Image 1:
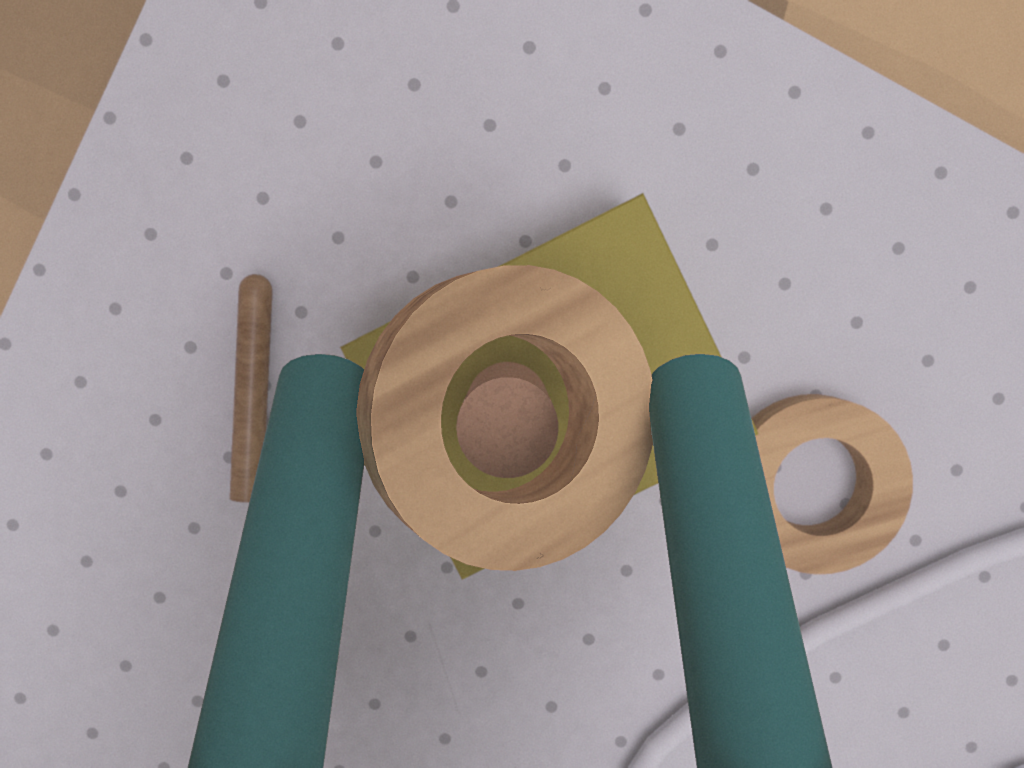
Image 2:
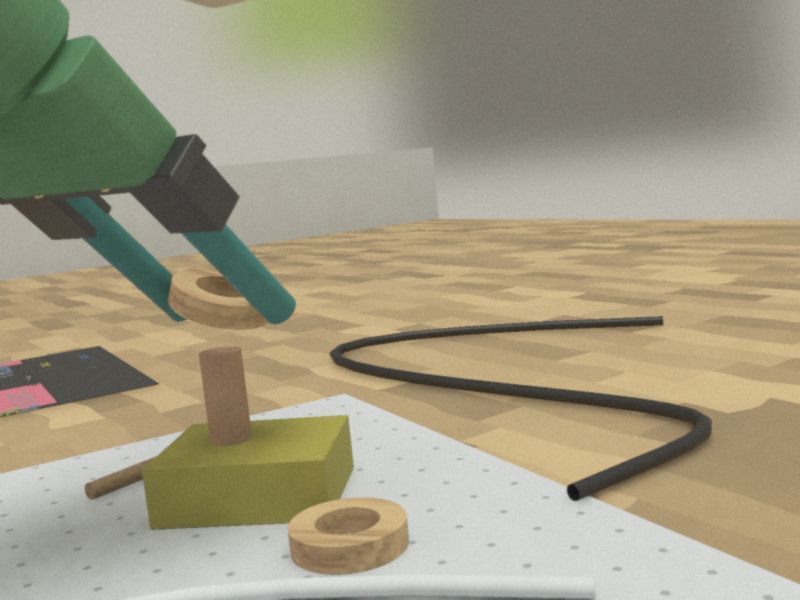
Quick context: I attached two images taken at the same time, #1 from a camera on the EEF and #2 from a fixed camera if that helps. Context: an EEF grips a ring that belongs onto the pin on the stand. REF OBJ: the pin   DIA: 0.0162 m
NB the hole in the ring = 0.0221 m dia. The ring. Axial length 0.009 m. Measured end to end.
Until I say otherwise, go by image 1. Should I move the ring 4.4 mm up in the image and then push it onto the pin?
No. That move goes the wrong way. Tilt the ring's back end 21° left and 2° down in the image, pivoting on its leading end. Move the ring 4.4 mm down in the image. Then push it straight on.
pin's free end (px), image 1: [507, 428]
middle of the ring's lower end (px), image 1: [497, 413]
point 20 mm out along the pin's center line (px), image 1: [507, 449]
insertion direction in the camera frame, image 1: [0.00, -0.10, 0.99]
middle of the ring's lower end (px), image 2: [220, 309]
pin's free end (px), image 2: [220, 351]
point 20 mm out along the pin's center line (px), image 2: [213, 300]
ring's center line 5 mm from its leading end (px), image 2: [222, 297]
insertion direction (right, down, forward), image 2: [0.09, 0.98, 0.16]
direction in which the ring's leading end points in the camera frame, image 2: [-0.24, 0.92, 0.31]
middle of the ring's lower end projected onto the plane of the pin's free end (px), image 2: [225, 348]
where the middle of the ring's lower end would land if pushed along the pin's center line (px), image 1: [498, 400]
